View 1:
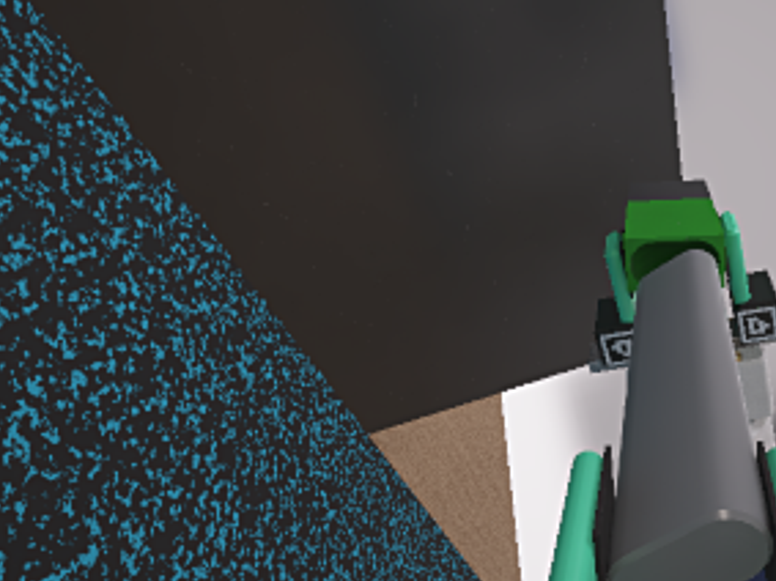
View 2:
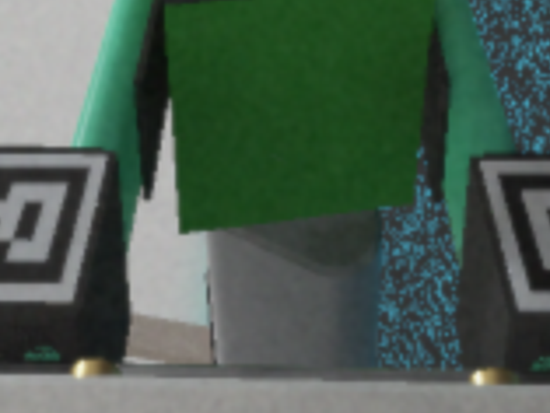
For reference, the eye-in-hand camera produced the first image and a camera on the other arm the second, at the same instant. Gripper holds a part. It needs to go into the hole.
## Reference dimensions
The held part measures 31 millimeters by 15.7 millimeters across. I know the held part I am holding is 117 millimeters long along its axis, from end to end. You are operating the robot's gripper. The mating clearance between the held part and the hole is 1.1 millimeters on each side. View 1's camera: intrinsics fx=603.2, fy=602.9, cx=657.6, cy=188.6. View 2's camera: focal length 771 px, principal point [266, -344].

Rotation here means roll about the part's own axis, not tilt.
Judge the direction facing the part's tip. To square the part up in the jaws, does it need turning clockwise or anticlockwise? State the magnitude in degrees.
31.1 deg anticlockwise
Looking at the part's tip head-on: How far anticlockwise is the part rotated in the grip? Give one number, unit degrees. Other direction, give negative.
-31.1
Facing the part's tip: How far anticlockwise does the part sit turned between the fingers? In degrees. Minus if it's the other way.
-31.1
